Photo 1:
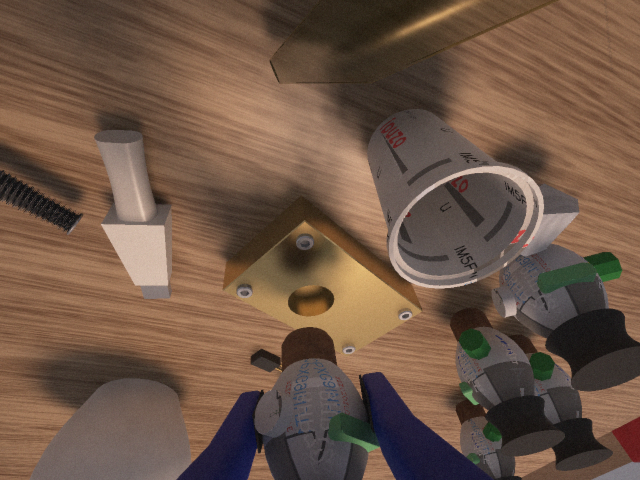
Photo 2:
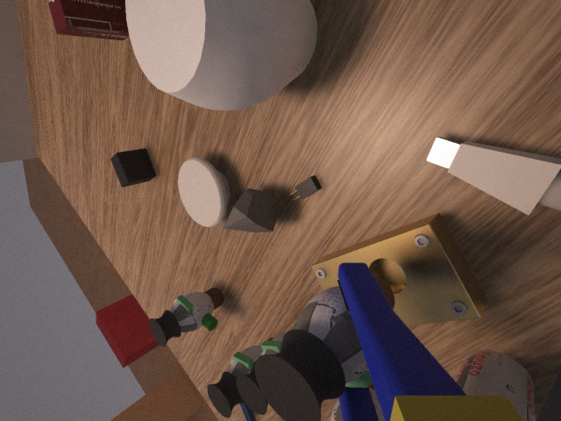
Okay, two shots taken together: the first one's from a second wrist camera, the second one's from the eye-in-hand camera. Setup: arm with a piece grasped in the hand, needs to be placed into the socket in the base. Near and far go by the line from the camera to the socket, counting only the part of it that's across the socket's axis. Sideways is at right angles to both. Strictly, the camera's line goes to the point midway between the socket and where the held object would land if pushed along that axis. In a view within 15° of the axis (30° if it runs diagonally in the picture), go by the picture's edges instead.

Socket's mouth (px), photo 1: [311, 301]
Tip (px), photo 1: [307, 341]
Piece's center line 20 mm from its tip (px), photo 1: [313, 400]
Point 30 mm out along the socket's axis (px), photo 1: [320, 375]
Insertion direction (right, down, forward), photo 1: [-0.10, -0.64, 0.76]
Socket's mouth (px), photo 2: [386, 276]
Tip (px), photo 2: [375, 293]
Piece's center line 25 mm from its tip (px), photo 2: [344, 327]
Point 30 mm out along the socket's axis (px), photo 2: [355, 310]
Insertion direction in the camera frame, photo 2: [0.65, -0.29, 0.70]
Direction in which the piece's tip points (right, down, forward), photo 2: [0.65, -0.29, 0.70]
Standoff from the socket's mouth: 18.8 mm
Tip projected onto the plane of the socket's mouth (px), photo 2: [393, 273]
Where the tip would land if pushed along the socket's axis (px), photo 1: [302, 297]

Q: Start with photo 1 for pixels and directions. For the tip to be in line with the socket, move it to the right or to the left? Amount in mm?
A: 3.0 mm right

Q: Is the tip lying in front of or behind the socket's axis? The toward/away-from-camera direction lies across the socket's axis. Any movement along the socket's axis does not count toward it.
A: In front

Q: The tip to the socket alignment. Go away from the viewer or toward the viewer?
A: Away

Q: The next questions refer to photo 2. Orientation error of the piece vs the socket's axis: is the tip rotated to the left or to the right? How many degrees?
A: 0 degrees
